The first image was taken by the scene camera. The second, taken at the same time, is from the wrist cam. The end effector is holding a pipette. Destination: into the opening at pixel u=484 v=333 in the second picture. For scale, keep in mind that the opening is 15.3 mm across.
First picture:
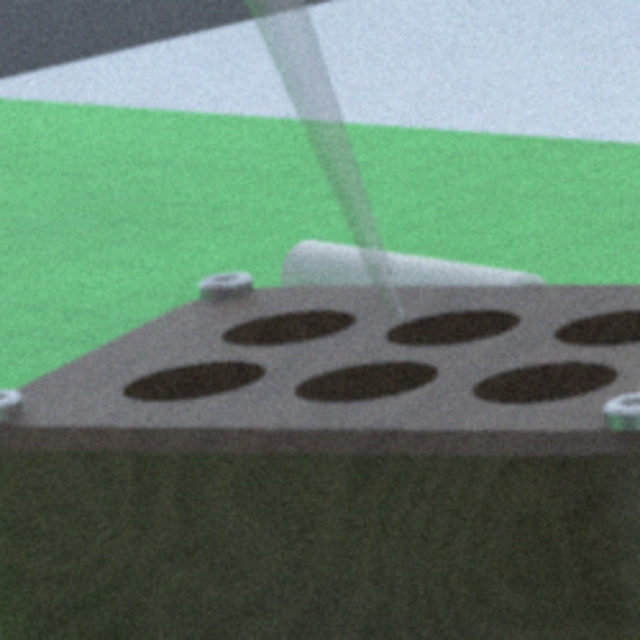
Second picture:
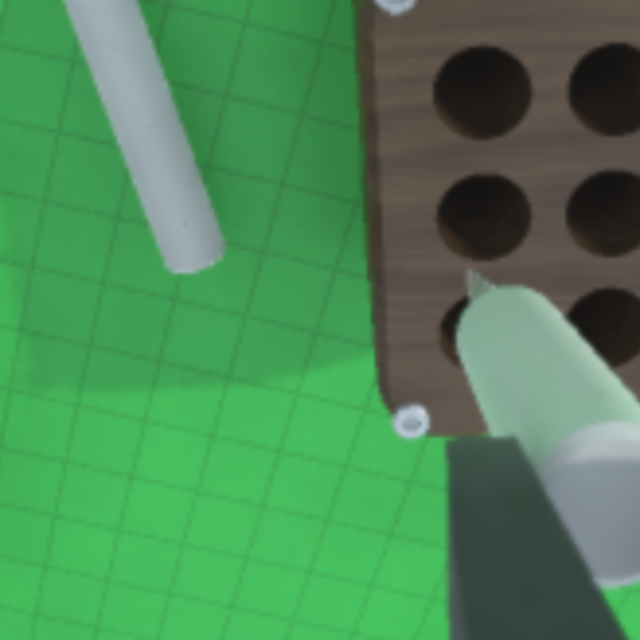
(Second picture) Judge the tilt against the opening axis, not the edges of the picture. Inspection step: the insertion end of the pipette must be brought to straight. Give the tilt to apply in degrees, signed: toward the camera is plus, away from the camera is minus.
16°
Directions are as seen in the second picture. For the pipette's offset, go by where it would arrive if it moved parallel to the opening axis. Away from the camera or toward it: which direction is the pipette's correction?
Away from the camera.
